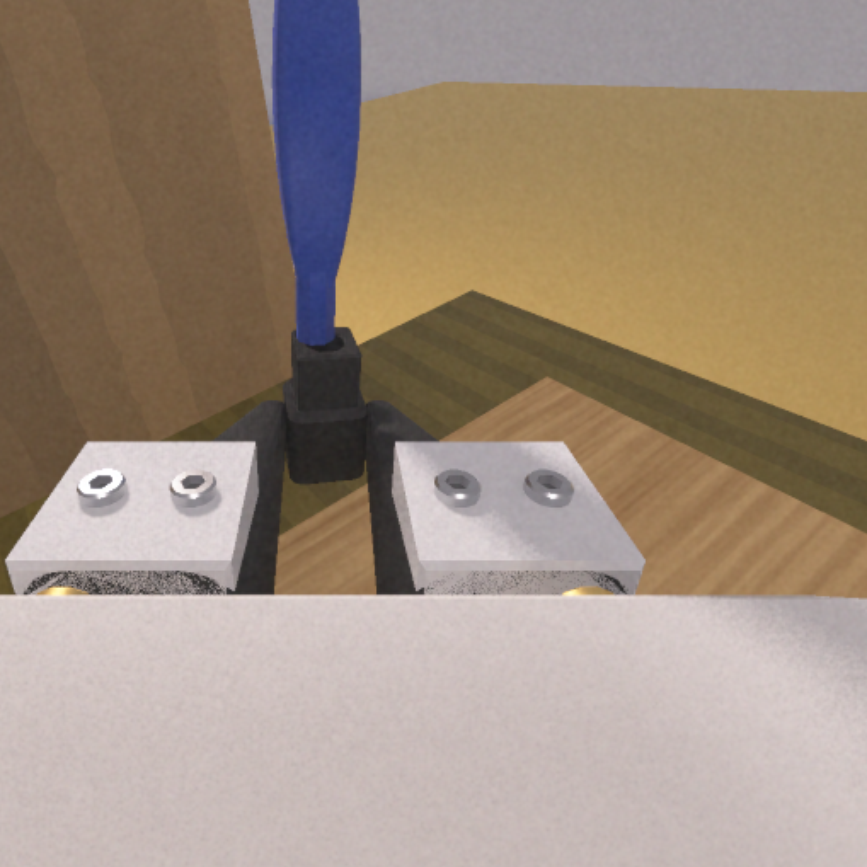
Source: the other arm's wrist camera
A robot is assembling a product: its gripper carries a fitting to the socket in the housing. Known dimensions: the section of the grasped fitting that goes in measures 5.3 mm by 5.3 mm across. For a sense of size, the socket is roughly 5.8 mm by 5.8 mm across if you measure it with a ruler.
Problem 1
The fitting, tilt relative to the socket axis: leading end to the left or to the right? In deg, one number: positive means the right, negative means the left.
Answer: 0

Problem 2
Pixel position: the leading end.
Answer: (315, 337)

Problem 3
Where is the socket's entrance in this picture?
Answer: (325, 341)

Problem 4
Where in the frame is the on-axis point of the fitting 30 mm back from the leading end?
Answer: (315, 110)

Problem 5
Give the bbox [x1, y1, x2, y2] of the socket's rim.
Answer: [305, 332, 344, 350]

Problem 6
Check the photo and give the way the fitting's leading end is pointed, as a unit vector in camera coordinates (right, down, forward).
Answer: [-0.01, 0.88, 0.47]

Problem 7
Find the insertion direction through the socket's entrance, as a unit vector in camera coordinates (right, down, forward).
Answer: [-0.02, 0.86, 0.51]

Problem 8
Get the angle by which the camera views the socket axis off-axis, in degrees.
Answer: 61 degrees

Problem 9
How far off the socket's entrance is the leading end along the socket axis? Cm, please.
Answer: 0.25 cm

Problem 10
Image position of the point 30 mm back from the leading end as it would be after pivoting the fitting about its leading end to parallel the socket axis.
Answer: (317, 111)

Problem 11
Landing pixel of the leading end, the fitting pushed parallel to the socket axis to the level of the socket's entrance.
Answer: (315, 352)
